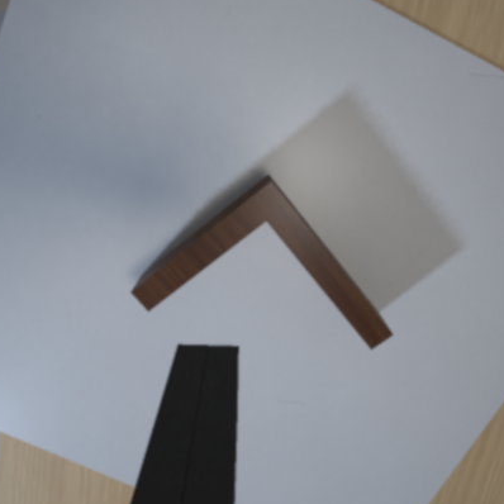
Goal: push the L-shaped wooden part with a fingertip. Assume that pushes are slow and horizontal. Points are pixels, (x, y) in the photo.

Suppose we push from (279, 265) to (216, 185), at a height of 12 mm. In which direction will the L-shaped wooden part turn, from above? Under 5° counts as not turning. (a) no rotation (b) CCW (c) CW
a
